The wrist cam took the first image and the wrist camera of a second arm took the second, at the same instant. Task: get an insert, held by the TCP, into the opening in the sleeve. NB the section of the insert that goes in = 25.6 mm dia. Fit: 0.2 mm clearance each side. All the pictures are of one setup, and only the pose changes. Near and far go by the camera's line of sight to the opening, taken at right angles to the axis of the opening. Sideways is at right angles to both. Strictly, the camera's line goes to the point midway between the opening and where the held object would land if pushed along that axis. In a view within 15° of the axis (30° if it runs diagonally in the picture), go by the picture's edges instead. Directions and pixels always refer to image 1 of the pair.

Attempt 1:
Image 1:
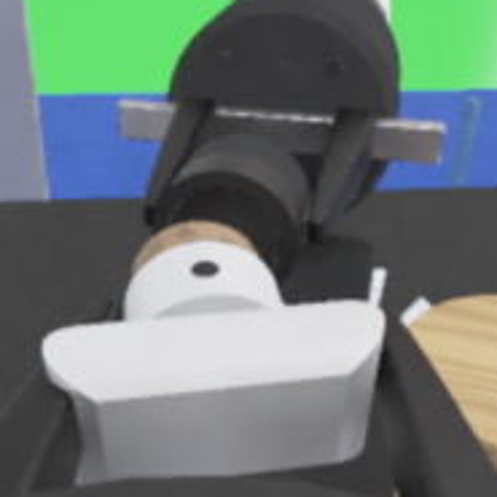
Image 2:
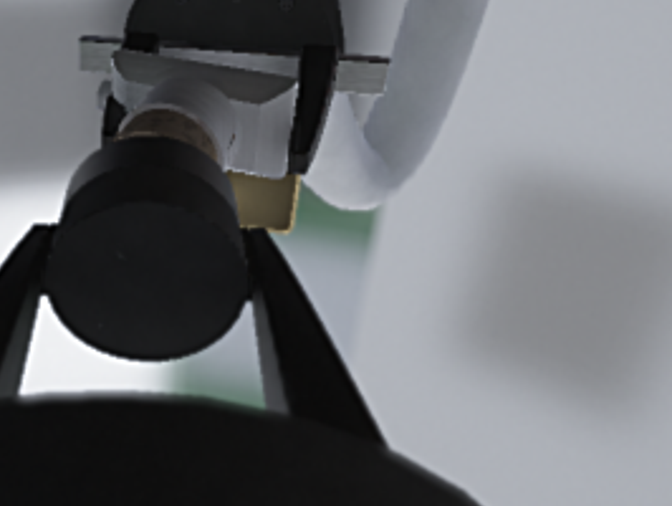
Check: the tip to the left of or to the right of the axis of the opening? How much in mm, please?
left, 2 mm
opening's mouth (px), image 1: (223, 241)
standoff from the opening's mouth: 25 mm

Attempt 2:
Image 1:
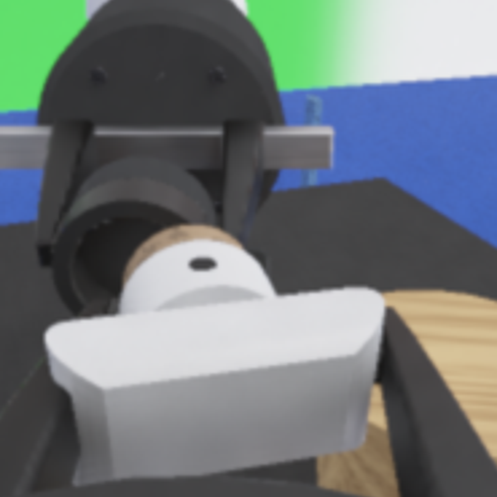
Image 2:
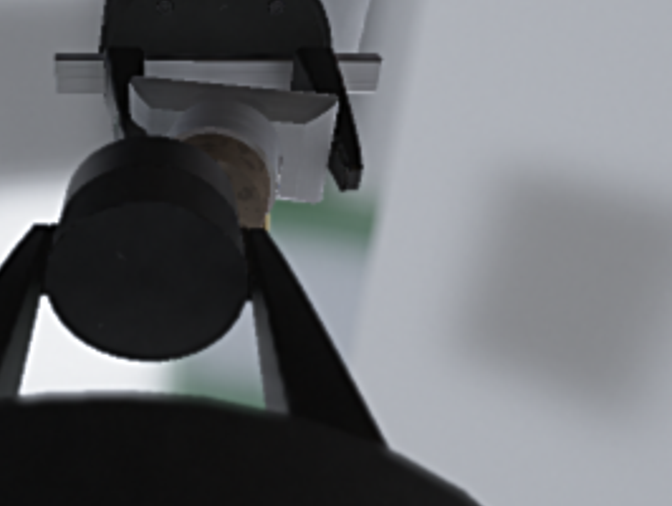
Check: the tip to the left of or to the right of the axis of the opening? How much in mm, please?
right, 11 mm
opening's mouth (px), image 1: (134, 275)
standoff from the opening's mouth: 8 mm

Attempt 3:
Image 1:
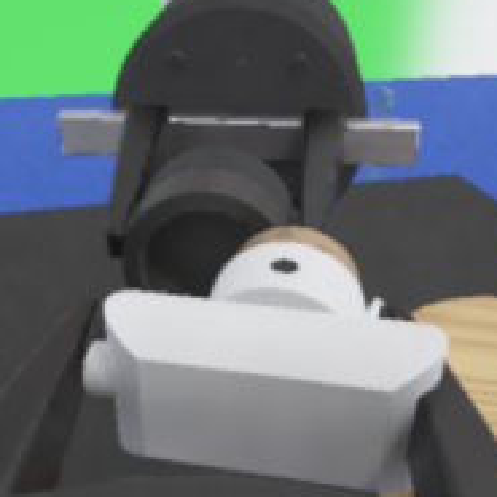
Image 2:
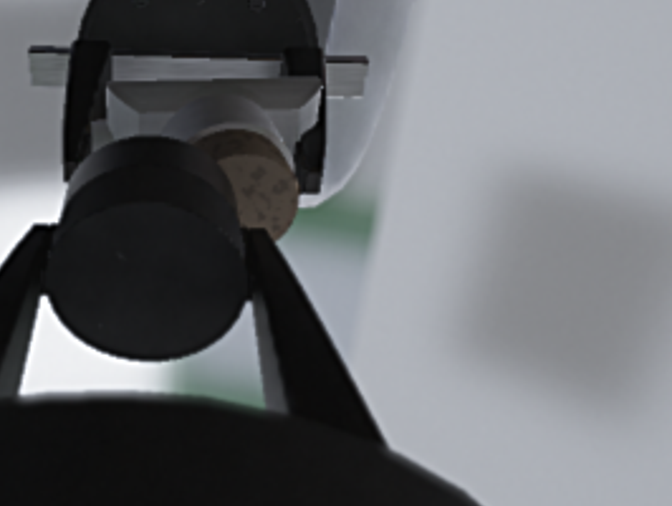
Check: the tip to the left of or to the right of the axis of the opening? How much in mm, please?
right, 18 mm
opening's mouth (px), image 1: (206, 270)
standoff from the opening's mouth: 2 mm

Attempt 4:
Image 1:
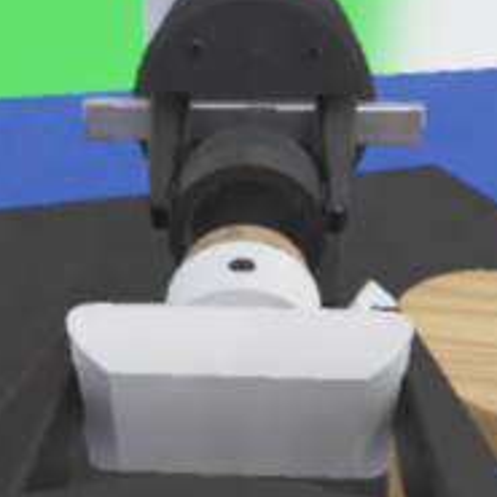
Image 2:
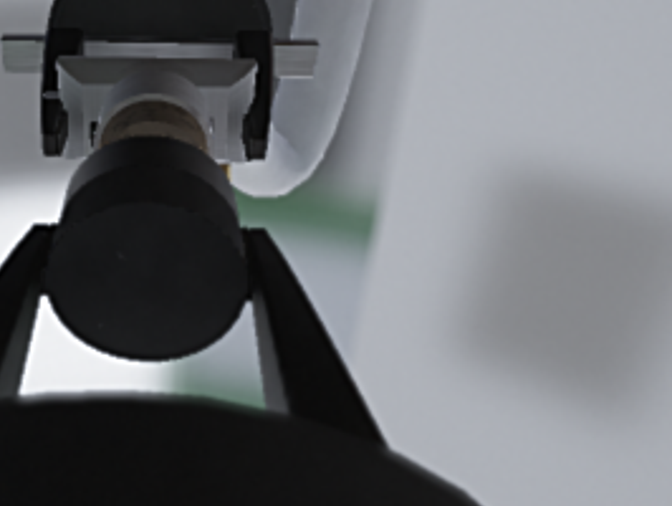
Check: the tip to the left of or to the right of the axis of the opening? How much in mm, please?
0 mm
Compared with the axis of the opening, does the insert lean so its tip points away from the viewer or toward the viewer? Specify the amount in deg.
0°
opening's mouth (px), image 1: (246, 238)
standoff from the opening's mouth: 17 mm
